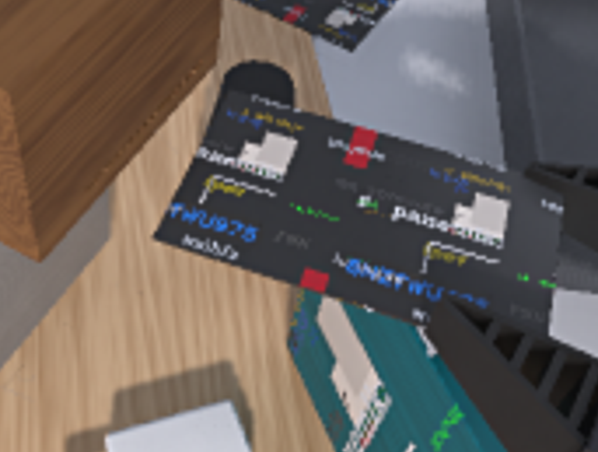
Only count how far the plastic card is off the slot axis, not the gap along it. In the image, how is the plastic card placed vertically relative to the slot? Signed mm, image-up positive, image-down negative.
-4 mm
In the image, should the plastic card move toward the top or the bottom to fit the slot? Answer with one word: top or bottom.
top
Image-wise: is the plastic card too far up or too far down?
Too far down
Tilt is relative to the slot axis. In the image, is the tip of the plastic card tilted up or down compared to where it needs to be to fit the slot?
down
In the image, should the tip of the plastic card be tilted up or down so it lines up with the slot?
up
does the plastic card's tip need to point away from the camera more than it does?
yes
